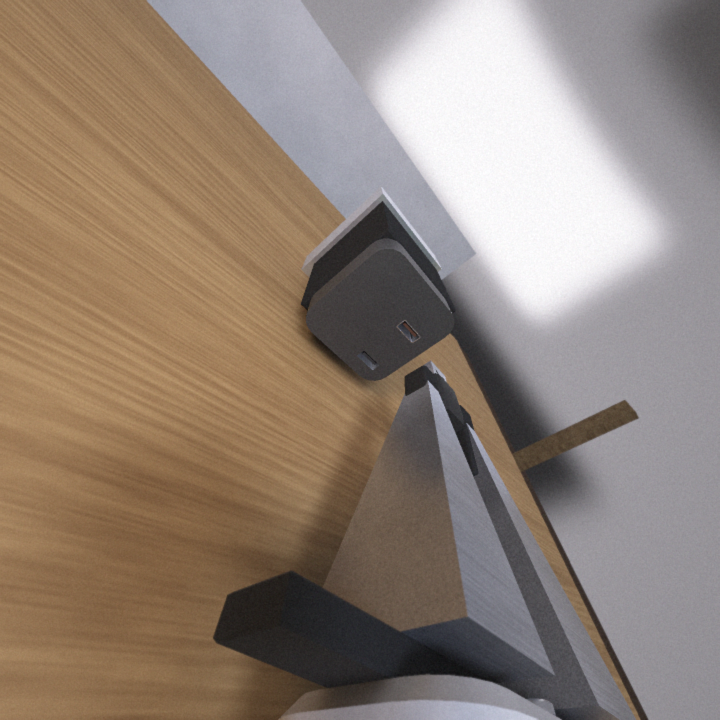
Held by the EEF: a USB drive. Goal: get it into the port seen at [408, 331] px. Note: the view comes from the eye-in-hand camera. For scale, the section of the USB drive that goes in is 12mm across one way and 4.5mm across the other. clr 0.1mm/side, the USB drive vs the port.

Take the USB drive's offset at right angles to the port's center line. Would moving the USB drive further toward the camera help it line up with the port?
Yes
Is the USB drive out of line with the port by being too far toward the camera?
No
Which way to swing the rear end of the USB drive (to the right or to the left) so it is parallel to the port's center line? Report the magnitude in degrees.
Left, 0.3 deg
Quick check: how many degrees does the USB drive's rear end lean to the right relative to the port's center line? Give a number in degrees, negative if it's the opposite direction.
0.3
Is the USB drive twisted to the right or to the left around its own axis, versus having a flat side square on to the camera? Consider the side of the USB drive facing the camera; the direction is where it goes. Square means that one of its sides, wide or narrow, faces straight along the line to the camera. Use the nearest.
Left
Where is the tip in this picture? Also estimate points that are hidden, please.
(433, 370)
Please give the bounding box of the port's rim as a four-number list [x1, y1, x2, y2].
[397, 320, 419, 342]
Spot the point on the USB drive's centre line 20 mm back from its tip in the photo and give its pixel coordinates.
(442, 398)
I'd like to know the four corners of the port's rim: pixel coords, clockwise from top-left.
(397, 326), (404, 320), (419, 337), (412, 342)
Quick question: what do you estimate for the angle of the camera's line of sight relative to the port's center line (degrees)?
31.0 deg
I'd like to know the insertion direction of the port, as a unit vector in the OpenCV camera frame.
[0.01, -0.57, 0.82]
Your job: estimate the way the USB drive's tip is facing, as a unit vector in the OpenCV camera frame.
[0.00, -0.56, 0.83]
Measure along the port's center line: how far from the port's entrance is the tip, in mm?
16 mm
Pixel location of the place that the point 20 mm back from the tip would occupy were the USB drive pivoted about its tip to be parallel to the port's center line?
(441, 398)
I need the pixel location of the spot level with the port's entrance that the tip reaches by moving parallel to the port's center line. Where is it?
(428, 351)
